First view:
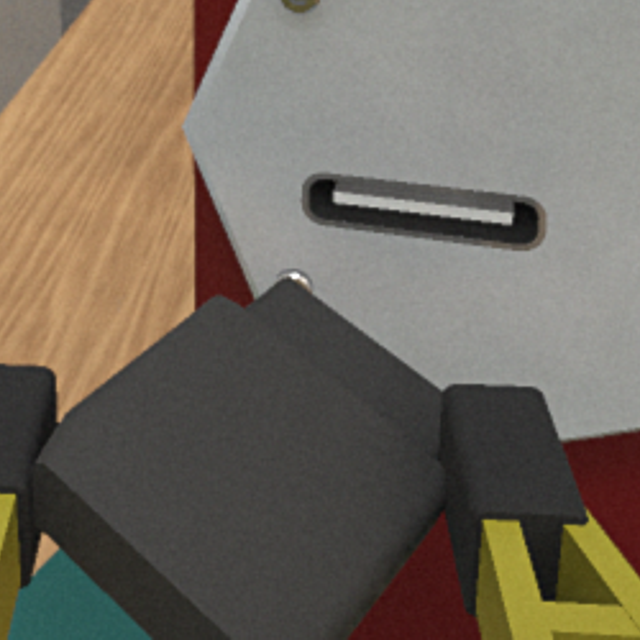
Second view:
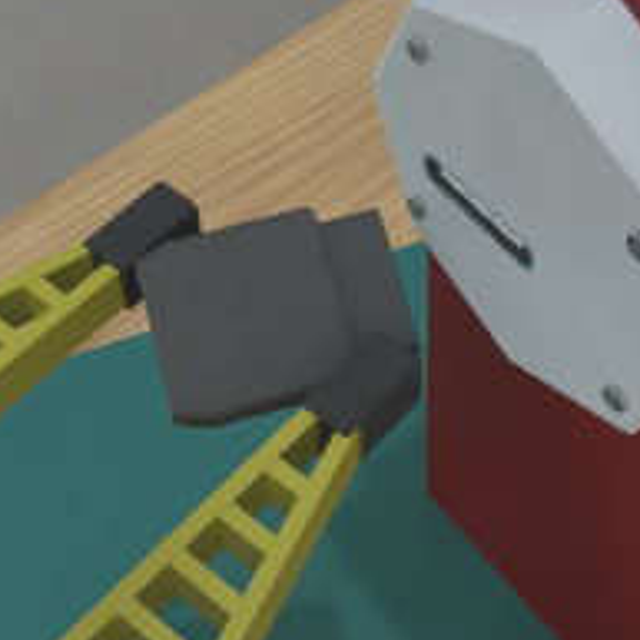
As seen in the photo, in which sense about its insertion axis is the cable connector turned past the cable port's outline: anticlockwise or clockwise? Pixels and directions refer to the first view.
clockwise
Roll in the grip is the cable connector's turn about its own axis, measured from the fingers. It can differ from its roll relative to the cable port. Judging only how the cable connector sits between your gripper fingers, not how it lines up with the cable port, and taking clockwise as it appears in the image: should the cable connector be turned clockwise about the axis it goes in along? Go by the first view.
No
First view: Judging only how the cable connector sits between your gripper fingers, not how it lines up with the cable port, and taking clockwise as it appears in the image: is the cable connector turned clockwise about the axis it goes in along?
Yes
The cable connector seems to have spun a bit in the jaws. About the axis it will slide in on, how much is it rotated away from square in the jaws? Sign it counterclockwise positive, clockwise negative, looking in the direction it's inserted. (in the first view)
-19°
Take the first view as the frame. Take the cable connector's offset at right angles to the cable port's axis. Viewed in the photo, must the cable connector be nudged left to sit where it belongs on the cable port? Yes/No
No
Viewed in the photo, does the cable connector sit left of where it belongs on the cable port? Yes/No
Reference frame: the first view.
Yes
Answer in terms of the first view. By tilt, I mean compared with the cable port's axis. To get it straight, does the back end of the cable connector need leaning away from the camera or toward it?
Toward the camera
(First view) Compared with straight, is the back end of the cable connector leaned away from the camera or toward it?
Away from the camera
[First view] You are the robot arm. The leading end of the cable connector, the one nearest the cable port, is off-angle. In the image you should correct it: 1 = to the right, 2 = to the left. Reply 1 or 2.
2
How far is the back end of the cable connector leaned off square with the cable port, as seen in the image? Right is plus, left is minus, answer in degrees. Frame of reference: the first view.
-21°
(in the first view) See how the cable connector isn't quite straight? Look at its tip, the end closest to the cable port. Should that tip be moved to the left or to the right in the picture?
Left
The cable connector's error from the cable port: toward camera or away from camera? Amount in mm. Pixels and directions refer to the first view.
Away from camera, 11 mm.
